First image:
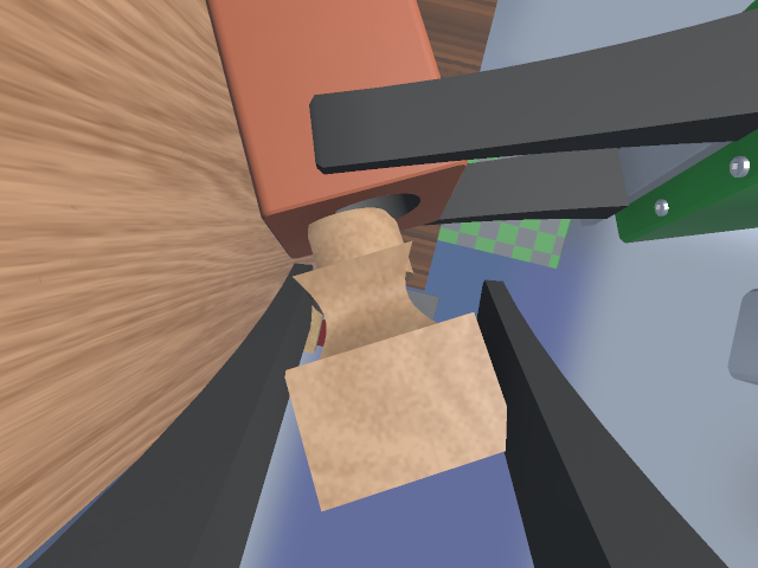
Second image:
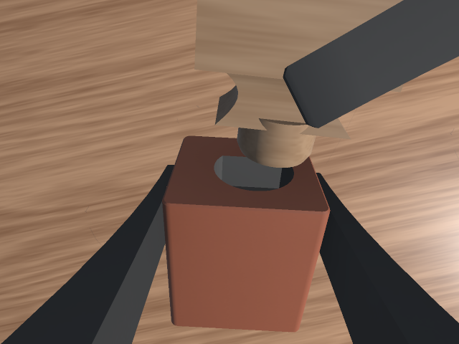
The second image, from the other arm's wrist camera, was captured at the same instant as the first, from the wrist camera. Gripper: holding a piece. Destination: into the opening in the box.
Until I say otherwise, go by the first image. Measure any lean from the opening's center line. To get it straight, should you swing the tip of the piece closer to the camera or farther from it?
closer

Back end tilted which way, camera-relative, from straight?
Toward the camera.

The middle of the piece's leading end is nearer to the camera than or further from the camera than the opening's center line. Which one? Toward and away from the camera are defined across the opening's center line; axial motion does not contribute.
Nearer

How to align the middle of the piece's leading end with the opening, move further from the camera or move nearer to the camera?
Further

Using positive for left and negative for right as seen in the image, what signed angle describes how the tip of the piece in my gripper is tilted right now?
2°
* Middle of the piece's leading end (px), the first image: (340, 229)
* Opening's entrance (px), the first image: (368, 215)
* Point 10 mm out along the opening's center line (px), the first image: (379, 251)
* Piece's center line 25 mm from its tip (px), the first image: (370, 326)
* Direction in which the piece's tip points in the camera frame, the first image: [-0.30, -0.94, 0.19]
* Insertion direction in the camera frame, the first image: [-0.27, -0.95, 0.13]
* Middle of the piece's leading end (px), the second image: (272, 150)
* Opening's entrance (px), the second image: (253, 168)
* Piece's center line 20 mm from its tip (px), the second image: (283, 97)
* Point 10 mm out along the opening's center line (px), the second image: (256, 142)
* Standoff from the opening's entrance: 3.4 mm
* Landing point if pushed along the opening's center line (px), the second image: (271, 158)
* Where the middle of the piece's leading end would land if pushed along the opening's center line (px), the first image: (336, 216)
